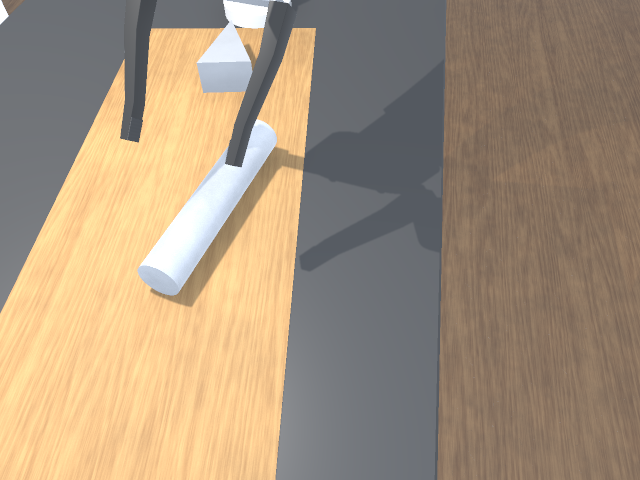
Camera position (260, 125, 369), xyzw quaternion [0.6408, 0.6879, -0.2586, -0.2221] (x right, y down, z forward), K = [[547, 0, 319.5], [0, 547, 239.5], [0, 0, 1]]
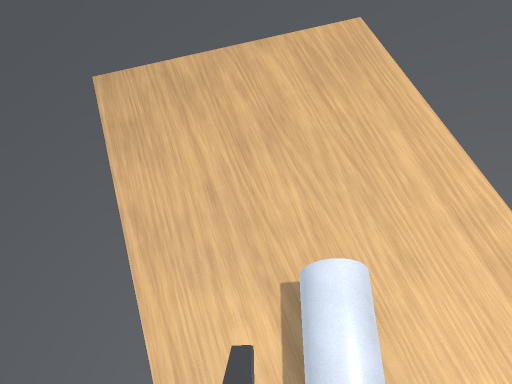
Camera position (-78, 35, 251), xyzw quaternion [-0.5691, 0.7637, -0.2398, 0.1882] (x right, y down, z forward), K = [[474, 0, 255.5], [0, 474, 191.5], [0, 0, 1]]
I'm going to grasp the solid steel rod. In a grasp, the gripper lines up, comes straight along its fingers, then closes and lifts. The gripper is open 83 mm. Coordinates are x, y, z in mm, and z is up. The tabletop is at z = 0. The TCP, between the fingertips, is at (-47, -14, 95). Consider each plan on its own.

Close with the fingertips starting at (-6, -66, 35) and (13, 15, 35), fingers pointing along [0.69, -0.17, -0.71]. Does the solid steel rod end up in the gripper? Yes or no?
No

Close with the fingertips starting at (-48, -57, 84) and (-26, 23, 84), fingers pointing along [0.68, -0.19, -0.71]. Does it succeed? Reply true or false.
false
